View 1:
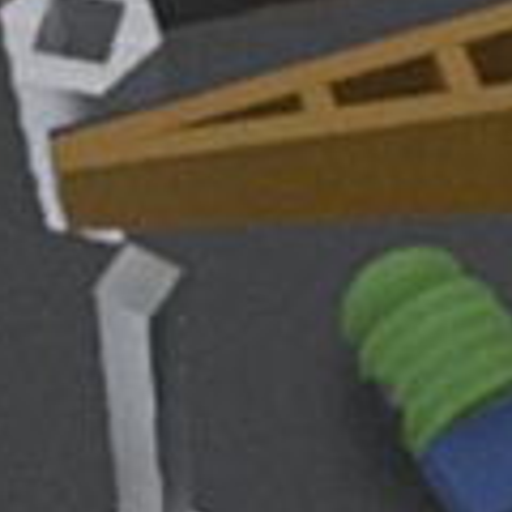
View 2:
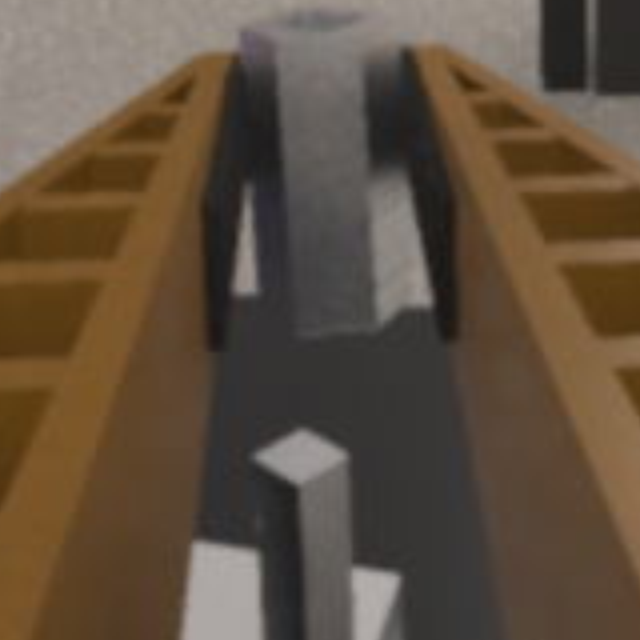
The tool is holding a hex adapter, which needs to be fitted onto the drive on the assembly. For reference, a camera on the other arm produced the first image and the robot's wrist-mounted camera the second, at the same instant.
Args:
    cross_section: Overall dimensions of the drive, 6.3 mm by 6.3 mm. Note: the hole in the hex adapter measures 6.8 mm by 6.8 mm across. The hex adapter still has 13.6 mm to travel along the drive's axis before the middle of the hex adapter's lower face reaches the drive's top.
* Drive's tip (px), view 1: (138, 280)
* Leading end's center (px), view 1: (103, 180)
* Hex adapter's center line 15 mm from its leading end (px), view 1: (90, 96)
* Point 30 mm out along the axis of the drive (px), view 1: (125, 110)
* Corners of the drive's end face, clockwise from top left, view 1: (127, 242), (182, 270), (148, 319), (93, 290)
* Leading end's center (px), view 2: (336, 303)
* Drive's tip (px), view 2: (300, 456)
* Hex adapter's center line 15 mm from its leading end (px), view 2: (325, 142)
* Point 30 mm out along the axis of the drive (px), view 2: (288, 138)
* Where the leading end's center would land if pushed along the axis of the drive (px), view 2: (341, 443)
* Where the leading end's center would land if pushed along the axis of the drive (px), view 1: (110, 253)

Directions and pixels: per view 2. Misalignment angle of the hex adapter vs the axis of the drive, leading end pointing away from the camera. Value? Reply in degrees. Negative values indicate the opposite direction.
-2

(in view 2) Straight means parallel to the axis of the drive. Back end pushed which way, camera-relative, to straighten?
Toward the camera.

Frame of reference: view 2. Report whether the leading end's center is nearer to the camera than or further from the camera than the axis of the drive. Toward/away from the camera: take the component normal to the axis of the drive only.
Further

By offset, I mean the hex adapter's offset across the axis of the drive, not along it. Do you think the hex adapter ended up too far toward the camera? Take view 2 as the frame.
No

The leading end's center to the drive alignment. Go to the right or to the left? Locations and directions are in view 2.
Left

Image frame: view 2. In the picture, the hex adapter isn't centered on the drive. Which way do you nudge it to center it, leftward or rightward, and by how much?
Leftward, 3.7 mm

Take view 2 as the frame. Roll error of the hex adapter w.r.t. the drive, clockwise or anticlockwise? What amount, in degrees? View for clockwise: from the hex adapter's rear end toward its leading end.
16° anticlockwise

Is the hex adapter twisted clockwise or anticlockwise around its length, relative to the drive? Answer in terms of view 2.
Anticlockwise
